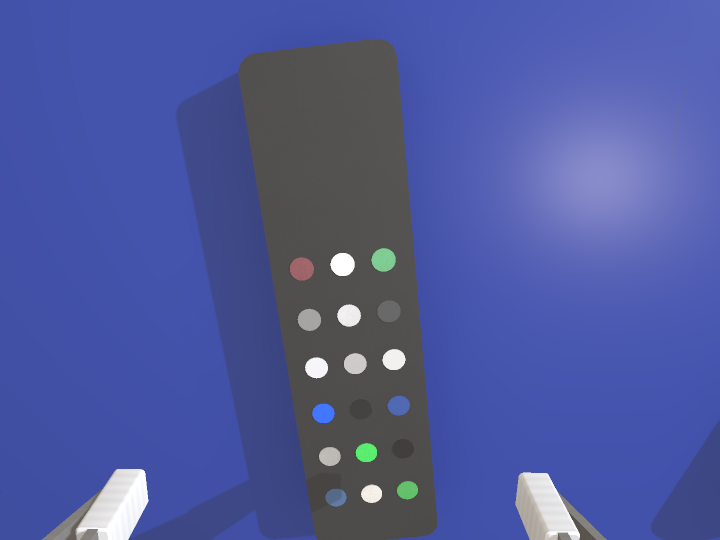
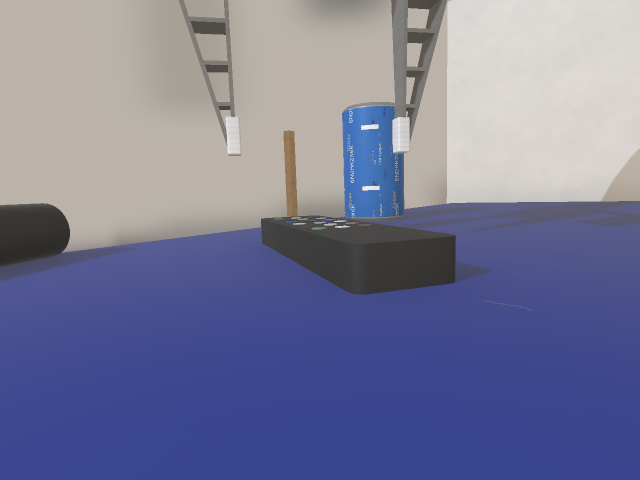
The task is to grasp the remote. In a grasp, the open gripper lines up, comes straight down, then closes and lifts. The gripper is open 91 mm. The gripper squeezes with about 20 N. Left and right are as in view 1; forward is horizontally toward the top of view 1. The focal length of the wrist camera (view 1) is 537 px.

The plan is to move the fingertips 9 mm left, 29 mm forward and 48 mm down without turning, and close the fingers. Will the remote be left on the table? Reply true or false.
false

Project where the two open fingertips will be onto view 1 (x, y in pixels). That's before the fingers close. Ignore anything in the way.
(163, 307) and (450, 311)

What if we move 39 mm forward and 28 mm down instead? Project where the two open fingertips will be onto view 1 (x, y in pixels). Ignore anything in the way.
(169, 297) and (498, 301)

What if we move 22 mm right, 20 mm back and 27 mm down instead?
(259, 481) and (555, 484)

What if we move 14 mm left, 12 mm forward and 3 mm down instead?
(90, 436) and (460, 440)
